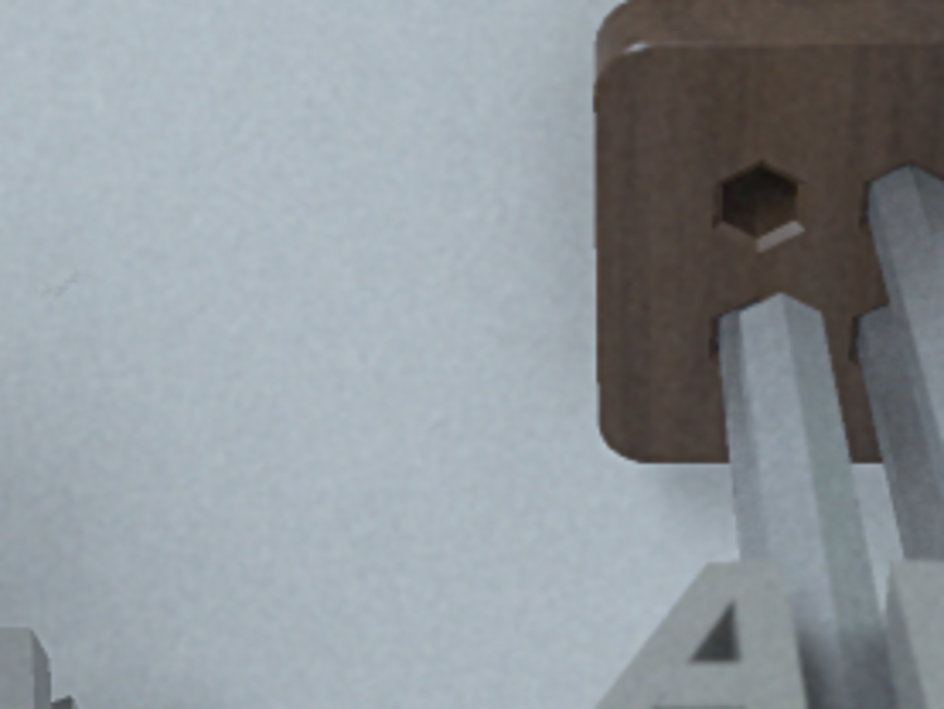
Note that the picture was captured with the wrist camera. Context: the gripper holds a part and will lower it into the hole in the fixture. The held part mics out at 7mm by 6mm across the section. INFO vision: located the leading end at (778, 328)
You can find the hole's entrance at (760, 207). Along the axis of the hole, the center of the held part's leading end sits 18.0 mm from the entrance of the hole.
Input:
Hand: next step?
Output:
It's lined up and straight, so slide it straight in.
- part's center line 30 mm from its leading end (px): (823, 612)
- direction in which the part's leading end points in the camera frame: [0.02, -0.50, 0.87]
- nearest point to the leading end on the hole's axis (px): (778, 328)
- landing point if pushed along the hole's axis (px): (759, 207)
